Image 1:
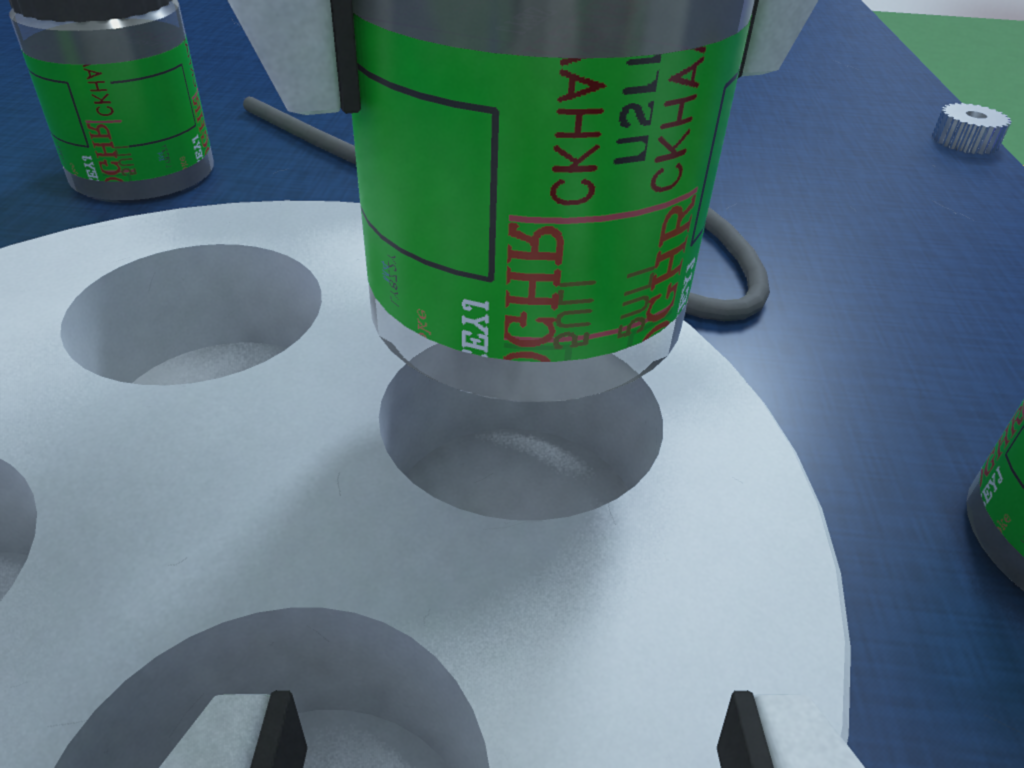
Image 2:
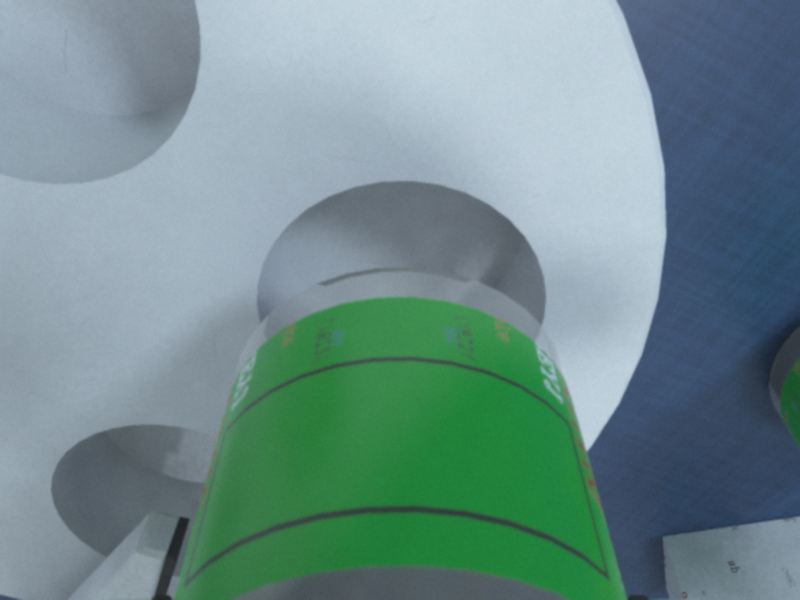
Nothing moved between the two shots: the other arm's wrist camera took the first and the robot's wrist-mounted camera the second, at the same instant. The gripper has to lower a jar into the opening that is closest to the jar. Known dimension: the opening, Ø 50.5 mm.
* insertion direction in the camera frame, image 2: [0.00, -0.58, 0.81]
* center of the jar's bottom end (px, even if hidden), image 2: (400, 395)
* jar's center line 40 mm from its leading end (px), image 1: (542, 49)
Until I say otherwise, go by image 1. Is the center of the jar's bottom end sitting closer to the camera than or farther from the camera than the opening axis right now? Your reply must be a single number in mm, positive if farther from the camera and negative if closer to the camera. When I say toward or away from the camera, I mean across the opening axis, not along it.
0
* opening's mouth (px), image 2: (401, 311)
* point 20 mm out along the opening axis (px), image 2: (401, 388)
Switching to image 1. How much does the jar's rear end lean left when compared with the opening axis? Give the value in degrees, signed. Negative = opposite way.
0
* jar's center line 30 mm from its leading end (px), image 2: (399, 569)
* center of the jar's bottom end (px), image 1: (526, 309)
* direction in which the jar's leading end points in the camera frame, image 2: [0.00, -0.58, 0.81]
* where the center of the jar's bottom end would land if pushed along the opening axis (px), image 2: (400, 310)
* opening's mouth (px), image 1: (521, 410)
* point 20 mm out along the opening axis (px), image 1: (527, 318)
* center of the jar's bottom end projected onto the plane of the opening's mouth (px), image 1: (520, 410)
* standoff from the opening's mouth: 22 mm
